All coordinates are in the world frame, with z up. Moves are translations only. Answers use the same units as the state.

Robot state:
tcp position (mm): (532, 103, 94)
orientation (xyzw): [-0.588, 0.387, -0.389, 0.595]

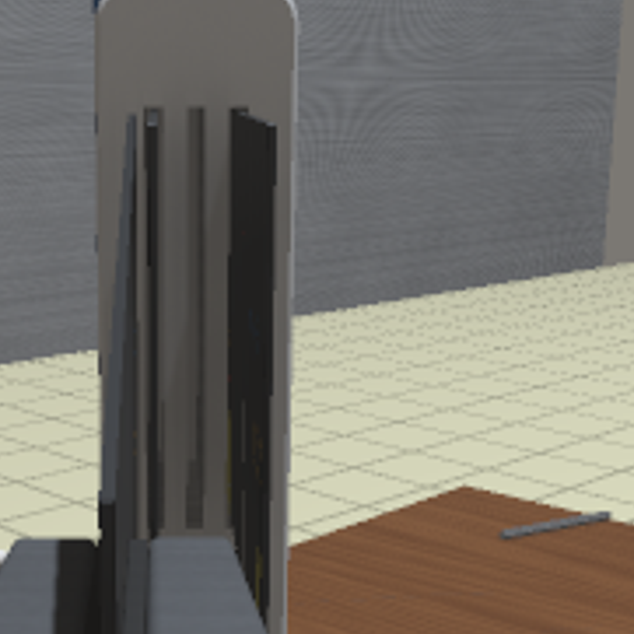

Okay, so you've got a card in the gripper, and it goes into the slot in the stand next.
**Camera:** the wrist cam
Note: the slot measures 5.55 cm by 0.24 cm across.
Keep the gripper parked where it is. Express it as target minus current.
(0, 0, 0)
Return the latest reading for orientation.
[-0.588, 0.387, -0.389, 0.595]
